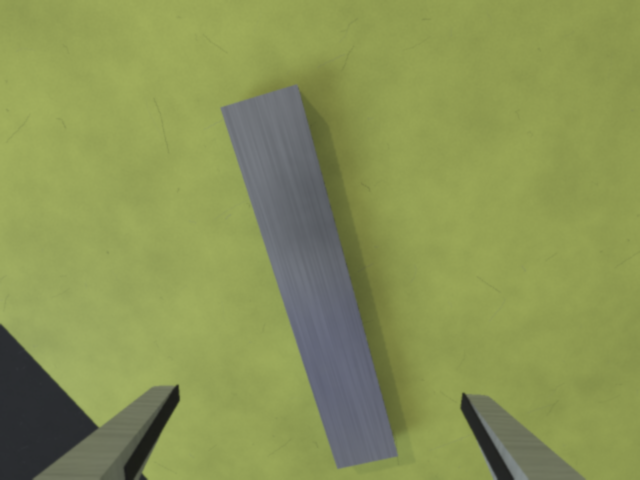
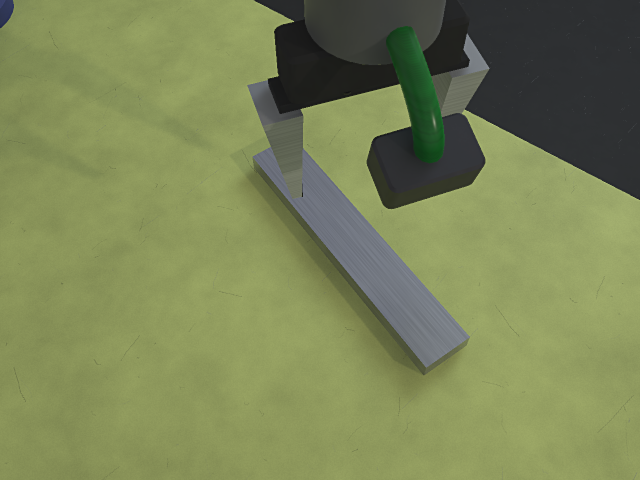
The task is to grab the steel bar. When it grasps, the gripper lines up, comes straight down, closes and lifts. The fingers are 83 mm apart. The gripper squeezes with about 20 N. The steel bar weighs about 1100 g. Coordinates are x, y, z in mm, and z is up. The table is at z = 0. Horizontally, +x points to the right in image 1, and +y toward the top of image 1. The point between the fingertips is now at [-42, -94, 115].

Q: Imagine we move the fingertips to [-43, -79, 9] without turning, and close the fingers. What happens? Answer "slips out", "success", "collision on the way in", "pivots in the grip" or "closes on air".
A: pivots in the grip
